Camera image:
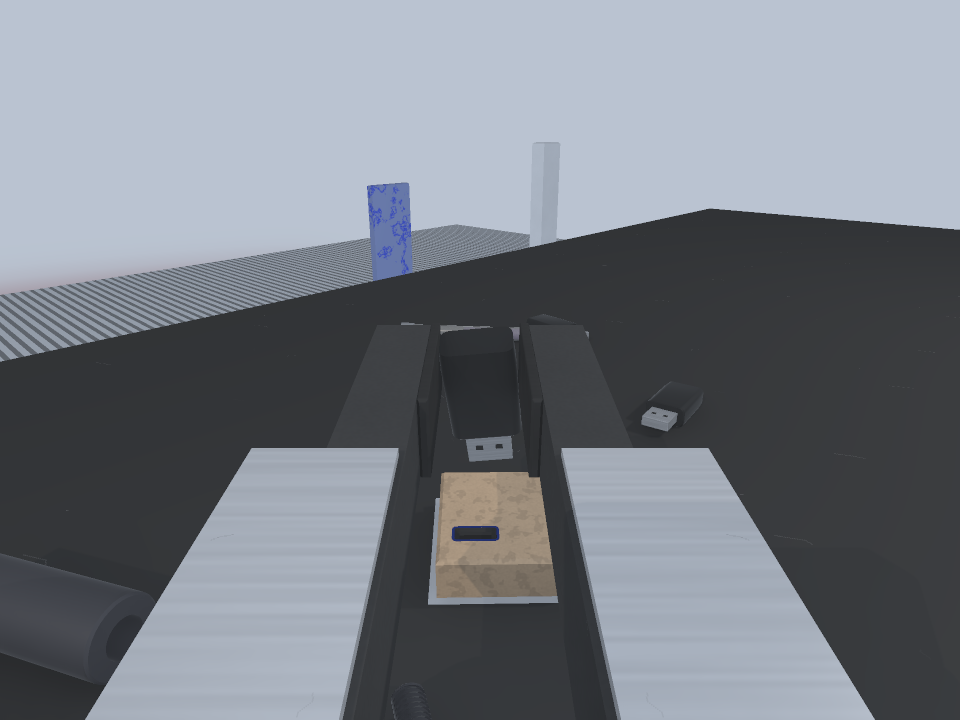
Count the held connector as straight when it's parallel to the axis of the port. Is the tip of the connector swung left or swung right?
It's swung right.
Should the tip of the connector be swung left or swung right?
It should be swung left.
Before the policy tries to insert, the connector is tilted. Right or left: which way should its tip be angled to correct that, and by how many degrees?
Left, 5.5 degrees
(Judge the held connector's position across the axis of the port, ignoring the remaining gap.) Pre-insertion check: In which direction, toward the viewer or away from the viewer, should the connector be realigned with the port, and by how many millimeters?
Away from the viewer, 1 mm
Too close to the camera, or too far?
Too close.
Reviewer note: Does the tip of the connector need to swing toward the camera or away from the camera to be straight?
The tip needs to swing 16.5° toward the camera.
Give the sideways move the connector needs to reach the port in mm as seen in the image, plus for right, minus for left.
-4 mm
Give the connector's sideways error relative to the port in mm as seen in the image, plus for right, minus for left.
+4 mm
